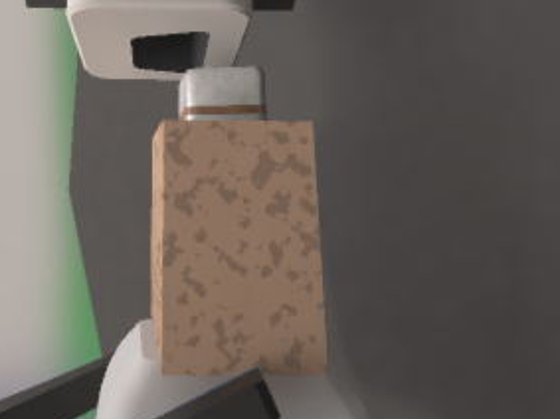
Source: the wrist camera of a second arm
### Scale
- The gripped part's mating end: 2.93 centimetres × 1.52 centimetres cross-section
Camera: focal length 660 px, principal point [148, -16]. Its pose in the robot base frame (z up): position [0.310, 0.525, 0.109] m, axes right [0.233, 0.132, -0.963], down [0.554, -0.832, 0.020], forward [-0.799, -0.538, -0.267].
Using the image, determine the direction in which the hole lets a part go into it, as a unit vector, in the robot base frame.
[-0.83, 0.54, -0.14]
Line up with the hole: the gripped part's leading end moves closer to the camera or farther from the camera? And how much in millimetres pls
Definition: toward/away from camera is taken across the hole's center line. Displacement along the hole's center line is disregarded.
closer, 1.0 mm
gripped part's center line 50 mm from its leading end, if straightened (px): [224, 341]
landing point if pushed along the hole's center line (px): [216, 55]
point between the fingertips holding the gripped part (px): [245, 347]
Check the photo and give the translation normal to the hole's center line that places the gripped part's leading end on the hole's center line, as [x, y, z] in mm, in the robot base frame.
[-2.4, -1.0, 10.1]
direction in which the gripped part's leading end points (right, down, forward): [0.01, -0.96, 0.29]
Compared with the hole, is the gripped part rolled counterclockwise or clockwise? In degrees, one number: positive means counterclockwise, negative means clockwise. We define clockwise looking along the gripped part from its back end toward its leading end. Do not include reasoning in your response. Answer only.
-2
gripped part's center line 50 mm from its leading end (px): [222, 336]
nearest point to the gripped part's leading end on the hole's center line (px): [168, 75]
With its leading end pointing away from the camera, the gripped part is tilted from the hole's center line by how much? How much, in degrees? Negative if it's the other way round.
-7
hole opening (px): [168, 54]
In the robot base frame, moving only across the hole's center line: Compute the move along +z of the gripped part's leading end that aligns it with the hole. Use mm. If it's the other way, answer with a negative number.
10.1
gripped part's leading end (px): [217, 77]
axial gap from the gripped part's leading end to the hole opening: 4.8 mm
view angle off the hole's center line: 72 degrees
